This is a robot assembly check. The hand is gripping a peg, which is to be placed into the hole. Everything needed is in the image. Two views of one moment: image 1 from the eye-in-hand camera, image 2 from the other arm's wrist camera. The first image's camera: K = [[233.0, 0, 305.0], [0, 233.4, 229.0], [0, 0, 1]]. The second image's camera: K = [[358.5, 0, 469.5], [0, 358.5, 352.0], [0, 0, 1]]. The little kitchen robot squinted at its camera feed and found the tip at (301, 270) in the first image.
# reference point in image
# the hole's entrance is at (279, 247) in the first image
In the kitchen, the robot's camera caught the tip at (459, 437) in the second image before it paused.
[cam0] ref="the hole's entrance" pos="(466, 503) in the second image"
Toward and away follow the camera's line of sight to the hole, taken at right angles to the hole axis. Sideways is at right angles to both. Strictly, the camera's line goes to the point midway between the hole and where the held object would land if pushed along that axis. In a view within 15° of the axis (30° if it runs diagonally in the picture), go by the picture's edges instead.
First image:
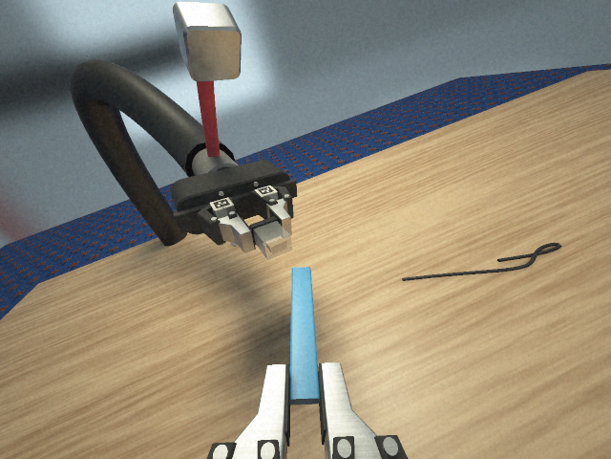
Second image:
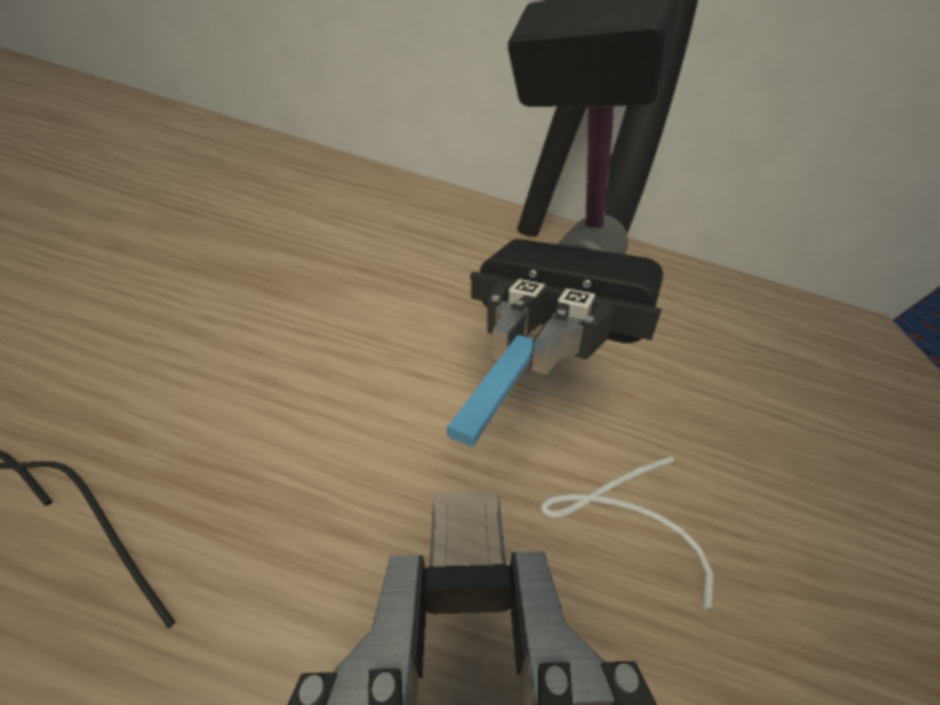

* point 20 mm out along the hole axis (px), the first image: (292, 263)
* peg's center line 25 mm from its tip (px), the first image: (302, 302)
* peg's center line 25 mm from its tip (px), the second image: (487, 398)
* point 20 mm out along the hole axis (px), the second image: (465, 454)
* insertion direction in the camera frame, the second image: [0.03, 0.60, -0.80]
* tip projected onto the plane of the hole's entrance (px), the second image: (460, 504)
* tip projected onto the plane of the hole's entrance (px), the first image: (281, 247)
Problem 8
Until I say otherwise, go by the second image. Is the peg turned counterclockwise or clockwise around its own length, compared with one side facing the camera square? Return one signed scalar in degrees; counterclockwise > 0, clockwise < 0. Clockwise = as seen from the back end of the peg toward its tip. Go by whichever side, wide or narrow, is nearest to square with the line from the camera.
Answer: -25
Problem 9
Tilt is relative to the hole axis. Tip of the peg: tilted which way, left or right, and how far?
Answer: 30° to the left
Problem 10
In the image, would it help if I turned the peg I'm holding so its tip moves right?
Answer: Yes
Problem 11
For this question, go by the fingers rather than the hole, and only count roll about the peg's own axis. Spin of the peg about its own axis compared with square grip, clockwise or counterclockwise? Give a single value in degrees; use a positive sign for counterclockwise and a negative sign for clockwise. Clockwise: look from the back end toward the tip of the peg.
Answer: 0
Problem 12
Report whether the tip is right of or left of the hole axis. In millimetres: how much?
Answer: 2.0 mm left
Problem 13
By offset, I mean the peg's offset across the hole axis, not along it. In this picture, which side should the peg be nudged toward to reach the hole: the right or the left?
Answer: It should be nudged toward the right.
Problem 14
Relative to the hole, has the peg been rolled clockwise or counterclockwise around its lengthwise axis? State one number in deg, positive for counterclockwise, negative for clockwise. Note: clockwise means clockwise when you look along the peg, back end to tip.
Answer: -2
